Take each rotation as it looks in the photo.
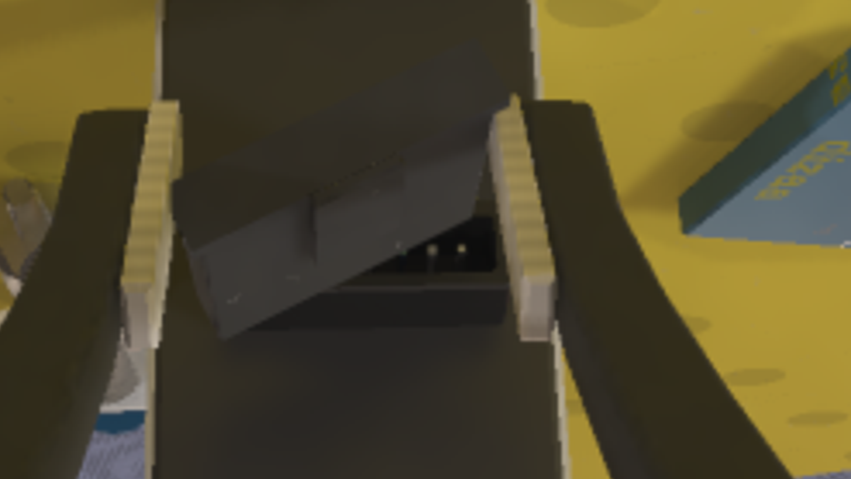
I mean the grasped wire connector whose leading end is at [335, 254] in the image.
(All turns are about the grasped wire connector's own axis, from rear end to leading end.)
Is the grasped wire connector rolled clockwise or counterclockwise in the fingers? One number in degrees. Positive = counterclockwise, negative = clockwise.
+26.2

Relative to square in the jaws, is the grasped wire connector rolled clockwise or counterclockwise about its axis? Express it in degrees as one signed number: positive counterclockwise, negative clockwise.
+26.2
